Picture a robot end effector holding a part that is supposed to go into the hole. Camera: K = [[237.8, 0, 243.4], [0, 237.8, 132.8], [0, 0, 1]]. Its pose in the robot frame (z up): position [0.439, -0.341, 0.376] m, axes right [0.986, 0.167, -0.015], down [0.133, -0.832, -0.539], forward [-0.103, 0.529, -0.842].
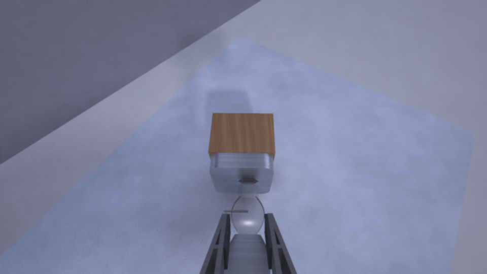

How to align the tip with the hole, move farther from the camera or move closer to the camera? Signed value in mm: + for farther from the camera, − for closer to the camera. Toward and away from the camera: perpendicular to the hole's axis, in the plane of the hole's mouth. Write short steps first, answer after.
Tip at (248, 185), hole at (248, 181)
Gap along the axis ≈ 3.1 mm
Pushed straight in, it lands at (248, 181)
Its miss has a component of 0.0 px closer to the camera
Scale that way ≈ 0.53 px/mm
Offset = 0.0 / 0.53 = 0.0 mm
Answer: 0.0
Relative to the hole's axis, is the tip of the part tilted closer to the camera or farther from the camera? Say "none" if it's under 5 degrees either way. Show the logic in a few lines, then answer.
If it were straight, the part would be seen about 70° from end-on
It's seen about 70° from end-on
Its rear end leans 70 - 70 = 0°
Answer: none
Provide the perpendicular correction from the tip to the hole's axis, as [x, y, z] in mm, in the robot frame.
[0.0, 0.0, 0.0]
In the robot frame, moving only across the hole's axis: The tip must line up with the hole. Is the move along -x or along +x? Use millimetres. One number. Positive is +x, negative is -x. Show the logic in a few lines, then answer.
Move right ≈ 0.0 mm, along [0.99, 0.15, 0.00]
Move farther from the camera ≈ 0.0 mm, along [0.00, 0.00, -1.00]
x: 0.0 × 0.99 + 0.0 × 0.0 = 0.0 mm
Answer: 0.0
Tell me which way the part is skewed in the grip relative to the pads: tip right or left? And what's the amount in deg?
right, 1 degree
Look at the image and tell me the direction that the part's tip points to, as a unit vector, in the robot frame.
[-0.15, 0.99, 0.00]
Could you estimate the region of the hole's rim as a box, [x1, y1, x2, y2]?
[238, 177, 257, 184]
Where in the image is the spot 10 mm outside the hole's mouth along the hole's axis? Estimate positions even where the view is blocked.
(248, 195)
